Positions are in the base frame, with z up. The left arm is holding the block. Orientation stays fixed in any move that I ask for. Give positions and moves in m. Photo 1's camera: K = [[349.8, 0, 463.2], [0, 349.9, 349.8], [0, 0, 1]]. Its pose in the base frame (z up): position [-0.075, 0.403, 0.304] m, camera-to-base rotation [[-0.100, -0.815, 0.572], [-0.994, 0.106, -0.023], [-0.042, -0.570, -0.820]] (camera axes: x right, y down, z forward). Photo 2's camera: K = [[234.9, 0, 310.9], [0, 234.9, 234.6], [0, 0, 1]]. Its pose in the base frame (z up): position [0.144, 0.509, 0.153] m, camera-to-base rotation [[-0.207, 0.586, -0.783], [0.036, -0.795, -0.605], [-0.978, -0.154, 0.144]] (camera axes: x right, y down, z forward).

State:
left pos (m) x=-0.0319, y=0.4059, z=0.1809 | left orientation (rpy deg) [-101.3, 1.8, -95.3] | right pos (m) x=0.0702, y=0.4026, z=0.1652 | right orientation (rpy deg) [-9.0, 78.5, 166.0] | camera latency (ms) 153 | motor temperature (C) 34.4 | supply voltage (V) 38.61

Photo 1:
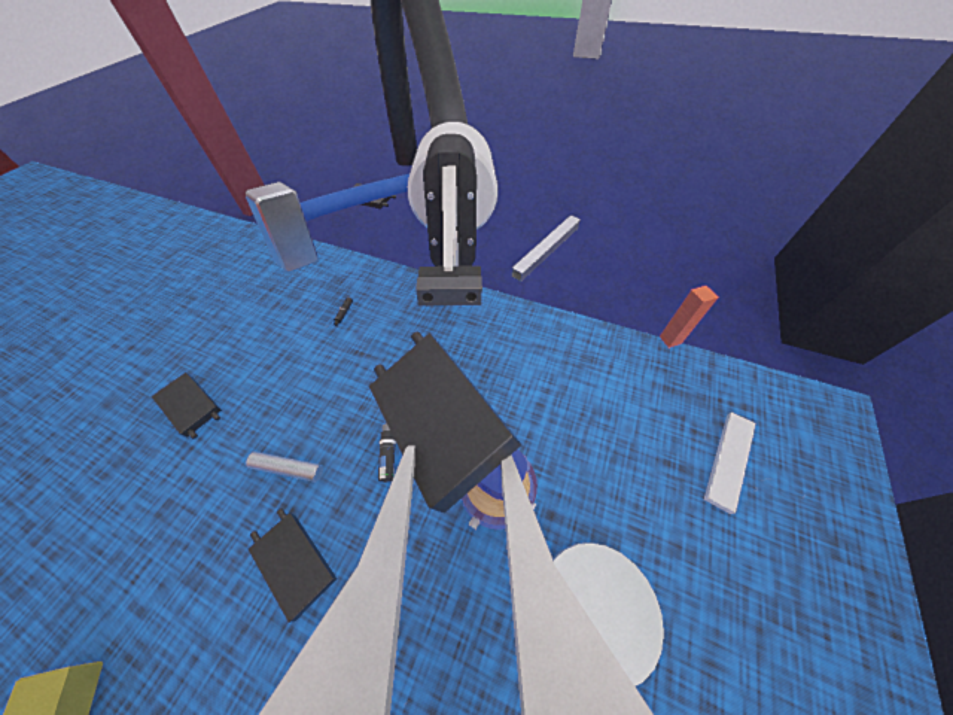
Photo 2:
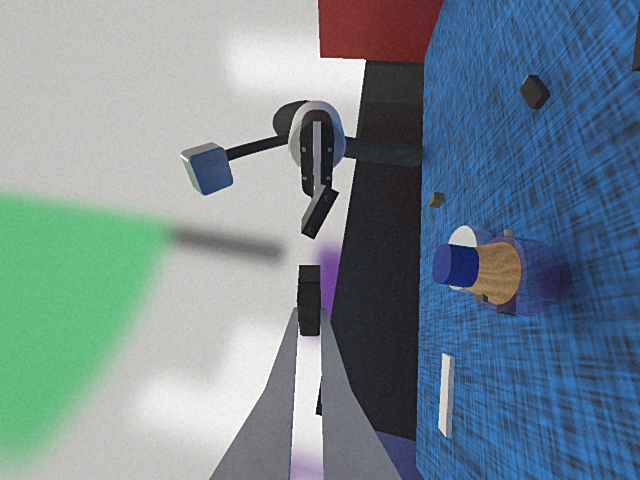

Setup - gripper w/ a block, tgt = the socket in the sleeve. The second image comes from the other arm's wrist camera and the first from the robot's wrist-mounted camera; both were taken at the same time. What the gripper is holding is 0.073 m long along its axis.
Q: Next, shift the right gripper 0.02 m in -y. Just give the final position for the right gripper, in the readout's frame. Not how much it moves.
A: x=0.0702, y=0.3826, z=0.1652
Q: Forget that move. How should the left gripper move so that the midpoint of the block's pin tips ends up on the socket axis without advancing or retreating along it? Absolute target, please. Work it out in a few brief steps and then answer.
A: Now at x=-0.0319, y=0.4059, z=0.1809
Move by x=-0.0010, y=-0.0243, z=0.0055
x: -0.0319 - 0.0010 = -0.0329
y: 0.4059 - 0.0243 = 0.3816
z: 0.1809 + 0.0055 = 0.1864
=> x=-0.0329, y=0.3816, z=0.1864
